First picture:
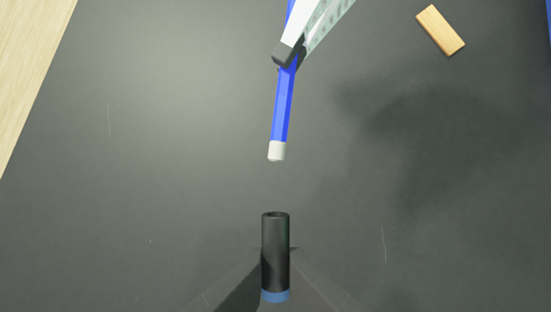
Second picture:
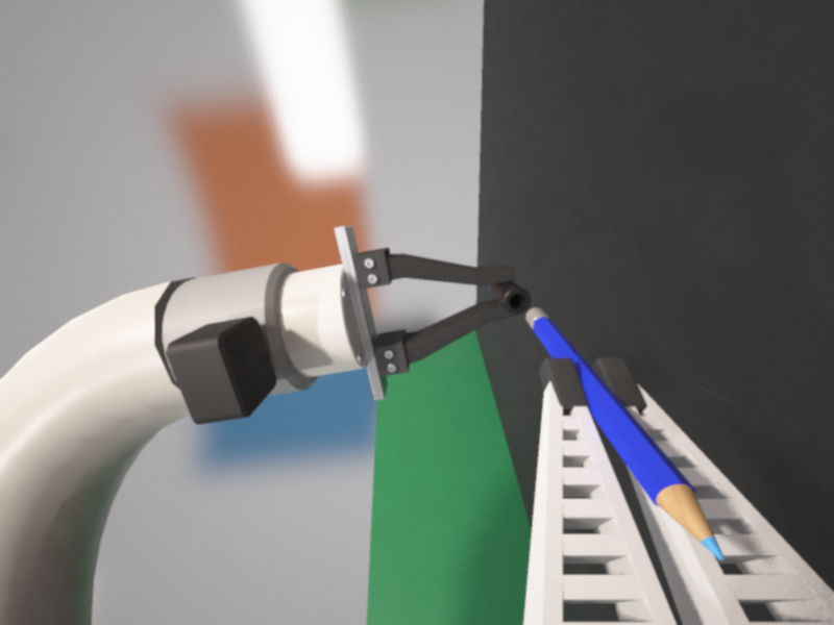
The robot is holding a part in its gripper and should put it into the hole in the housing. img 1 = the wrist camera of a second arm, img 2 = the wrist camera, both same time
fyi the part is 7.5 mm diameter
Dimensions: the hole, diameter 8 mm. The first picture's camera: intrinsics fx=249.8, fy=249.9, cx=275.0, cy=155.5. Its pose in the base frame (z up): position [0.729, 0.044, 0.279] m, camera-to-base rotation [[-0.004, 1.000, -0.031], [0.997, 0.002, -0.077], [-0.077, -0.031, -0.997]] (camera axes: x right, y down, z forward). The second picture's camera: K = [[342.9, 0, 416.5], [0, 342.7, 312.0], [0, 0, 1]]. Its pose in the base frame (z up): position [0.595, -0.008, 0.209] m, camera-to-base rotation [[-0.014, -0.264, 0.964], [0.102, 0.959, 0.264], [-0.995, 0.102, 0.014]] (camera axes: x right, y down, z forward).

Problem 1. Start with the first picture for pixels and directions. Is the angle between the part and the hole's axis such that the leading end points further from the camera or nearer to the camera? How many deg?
Further, 2 degrees

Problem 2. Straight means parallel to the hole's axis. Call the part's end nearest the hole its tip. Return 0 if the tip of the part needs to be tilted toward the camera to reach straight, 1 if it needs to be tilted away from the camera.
0

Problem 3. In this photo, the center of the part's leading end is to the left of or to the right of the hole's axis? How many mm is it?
Left, 0.1 mm

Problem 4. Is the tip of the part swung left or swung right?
It's swung left.

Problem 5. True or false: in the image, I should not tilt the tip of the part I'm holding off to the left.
True

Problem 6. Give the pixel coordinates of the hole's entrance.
(275, 214)

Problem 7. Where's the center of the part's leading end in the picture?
(275, 161)

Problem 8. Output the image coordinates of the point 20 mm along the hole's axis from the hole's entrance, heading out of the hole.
(275, 170)

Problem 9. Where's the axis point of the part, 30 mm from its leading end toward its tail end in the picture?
(284, 96)

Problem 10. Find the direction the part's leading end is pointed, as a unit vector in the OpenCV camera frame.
[-0.13, 0.99, 0.02]

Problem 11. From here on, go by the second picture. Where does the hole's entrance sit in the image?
(517, 301)

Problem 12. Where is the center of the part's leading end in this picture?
(534, 315)

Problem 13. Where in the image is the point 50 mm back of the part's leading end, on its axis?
(590, 388)

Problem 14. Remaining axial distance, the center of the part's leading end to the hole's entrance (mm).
24.4 mm

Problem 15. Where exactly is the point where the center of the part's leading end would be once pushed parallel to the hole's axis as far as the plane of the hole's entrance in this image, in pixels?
(517, 301)

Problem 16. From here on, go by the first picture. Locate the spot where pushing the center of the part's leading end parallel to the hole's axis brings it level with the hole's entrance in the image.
(275, 214)
